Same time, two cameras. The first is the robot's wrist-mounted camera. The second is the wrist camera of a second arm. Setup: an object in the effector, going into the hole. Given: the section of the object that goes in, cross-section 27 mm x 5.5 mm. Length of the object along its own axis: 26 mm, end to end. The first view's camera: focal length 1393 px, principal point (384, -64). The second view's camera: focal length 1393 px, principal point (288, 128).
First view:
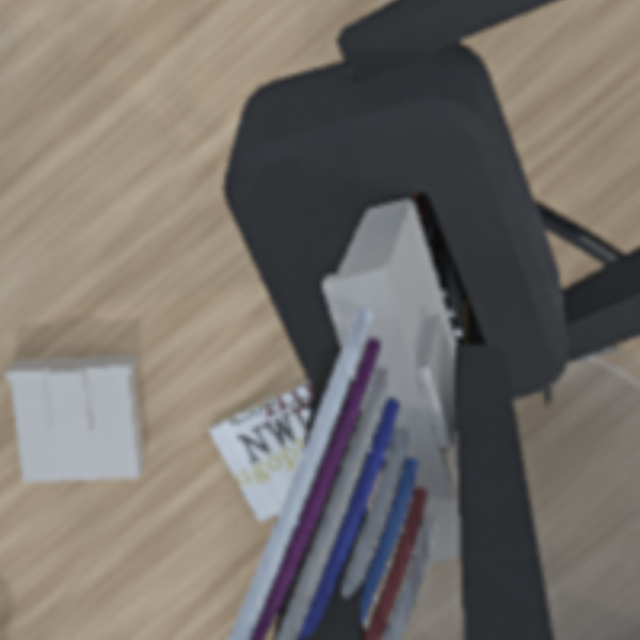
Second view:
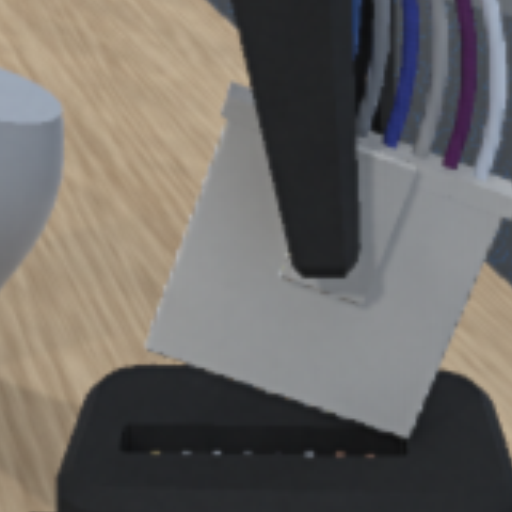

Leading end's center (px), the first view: (423, 316)
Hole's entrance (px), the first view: (438, 292)
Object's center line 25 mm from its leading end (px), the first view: (398, 413)
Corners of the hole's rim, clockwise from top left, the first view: (374, 204), (427, 190), (499, 376), (449, 388)
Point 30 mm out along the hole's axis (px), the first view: (435, 493)
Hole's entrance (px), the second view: (263, 439)
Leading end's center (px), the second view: (277, 383)
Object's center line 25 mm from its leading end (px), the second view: (369, 152)
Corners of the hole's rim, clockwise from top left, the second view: (124, 423), (403, 427), (408, 456), (116, 452)
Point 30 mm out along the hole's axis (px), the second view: (266, 140)
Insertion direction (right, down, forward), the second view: [-0.01, 0.97, 0.23]
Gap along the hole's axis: 5.3 mm
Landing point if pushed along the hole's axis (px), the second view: (277, 433)
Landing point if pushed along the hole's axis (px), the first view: (424, 286)
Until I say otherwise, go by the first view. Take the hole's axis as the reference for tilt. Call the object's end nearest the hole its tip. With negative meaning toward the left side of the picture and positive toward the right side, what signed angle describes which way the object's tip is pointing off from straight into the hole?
+5°
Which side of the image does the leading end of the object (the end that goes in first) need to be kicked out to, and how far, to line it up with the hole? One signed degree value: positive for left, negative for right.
5°
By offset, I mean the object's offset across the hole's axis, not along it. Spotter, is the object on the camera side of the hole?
Yes
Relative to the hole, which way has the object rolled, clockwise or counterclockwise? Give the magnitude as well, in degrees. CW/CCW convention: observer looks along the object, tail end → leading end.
0°
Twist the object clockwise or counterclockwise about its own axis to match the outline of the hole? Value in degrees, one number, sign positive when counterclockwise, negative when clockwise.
0
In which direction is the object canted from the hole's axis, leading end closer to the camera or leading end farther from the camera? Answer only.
Farther
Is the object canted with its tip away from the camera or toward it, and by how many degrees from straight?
Tip away from the camera, 19°
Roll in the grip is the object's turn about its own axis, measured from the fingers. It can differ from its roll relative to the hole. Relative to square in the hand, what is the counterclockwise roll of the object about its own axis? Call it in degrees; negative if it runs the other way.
17
